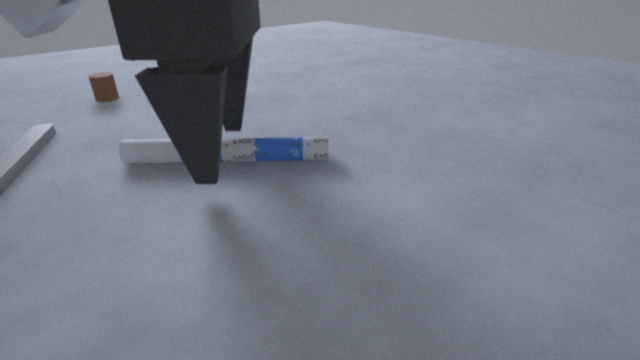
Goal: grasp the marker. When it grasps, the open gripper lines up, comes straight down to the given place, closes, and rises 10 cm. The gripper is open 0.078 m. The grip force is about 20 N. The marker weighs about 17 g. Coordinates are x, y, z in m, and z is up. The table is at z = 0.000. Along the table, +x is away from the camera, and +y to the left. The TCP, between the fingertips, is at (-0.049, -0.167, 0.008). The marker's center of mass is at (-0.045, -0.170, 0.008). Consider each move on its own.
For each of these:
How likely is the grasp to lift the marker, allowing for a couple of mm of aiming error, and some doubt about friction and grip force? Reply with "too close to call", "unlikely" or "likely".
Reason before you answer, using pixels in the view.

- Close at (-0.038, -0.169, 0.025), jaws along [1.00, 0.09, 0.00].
Open fingertips: (231, 105) and (216, 146)
Their height above the table: 0.025 m
Way in: clear.
Between the pads: nothing. They close 0.009 m short of it.
Answer: unlikely

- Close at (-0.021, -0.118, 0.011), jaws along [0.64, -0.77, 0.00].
Open fingertips: (106, 147) and (212, 121)
Their height above the table: 0.011 m
Way in: clear.
The fingers overlap it by 0.005 m from their tips.
They only catch its edge, so the first finger pushes it aside.
Answer: unlikely

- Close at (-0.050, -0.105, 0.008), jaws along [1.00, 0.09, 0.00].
Open fingertips: (147, 132) and (107, 182)
Their height above the table: 0.008 m
Way in: clear.
The fingers overlap it by 0.009 m from their tips.
Width at the pads: 0.015 m
Once gripped, the pads press on it head-on.
Weight: about 17 g
Center of mass: (226, 149), 0.066 m horizontally from the middle of where it's gripped
The pads can hold that.
Answer: likely

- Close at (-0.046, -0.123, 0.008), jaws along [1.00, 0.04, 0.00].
Open fingertips: (175, 129) and (136, 178)
Their height above the table: 0.008 m
Way in: clear.
The fingers overlap it by 0.008 m from their tips.
Width at the pads: 0.015 m
Once gripped, the pads press on it head-on.
Weight: about 17 g
Center of mass: (226, 149), 0.047 m horizontally from the middle of where it's gripped
The pads can hold that.
Answer: likely

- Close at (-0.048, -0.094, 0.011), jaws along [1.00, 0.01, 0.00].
Open fingertips: (138, 127) and (84, 175)
Their height above the table: 0.011 m
Way in: clear.
The fingers overlap it by 0.005 m from their tips.
They meet a corner or a slope.
That's too steep for friction to hold.
Answer: unlikely
